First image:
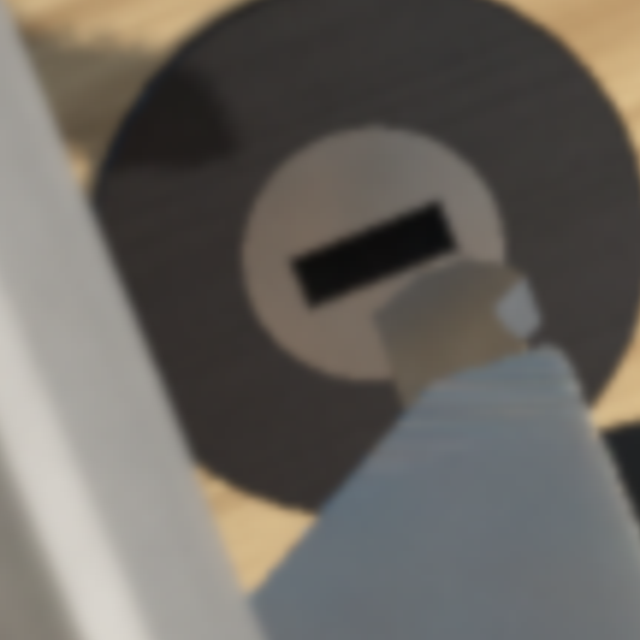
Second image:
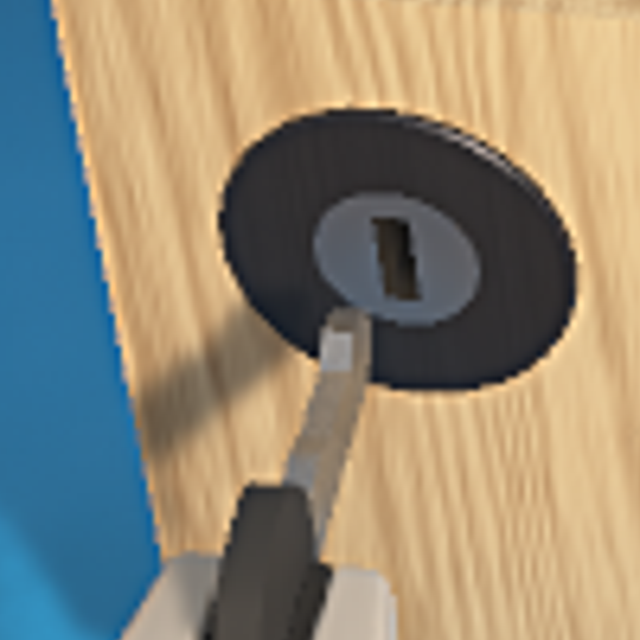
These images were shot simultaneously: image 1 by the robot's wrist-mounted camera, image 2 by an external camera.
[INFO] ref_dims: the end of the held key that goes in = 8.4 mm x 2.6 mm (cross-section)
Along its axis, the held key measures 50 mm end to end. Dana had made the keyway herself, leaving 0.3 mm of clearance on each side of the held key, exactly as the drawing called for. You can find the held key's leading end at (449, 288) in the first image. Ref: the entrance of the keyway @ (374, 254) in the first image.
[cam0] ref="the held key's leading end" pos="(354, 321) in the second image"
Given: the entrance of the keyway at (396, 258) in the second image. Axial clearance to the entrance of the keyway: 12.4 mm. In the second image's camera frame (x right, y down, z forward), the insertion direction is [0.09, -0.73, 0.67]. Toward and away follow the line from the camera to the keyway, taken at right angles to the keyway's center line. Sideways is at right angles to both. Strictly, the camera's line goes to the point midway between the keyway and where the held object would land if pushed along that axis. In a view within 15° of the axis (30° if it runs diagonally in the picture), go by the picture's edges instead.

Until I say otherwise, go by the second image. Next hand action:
Swing the held key's back end 3° left, pivoting on its tip. Move the held key 1.6 mm right and 2.8 mm farther from the camera. Then slide it straight in.
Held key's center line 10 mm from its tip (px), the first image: (477, 353)
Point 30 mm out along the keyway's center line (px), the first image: (428, 426)
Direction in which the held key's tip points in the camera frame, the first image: [-0.17, -0.28, 0.94]
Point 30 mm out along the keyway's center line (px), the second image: (315, 486)
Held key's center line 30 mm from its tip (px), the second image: (288, 553)
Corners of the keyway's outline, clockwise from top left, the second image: (371, 216), (409, 219), (421, 300), (384, 297)
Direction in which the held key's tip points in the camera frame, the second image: [0.04, -0.73, 0.69]
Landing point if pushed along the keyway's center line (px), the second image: (387, 229)
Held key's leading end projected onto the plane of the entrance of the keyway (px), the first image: (425, 226)
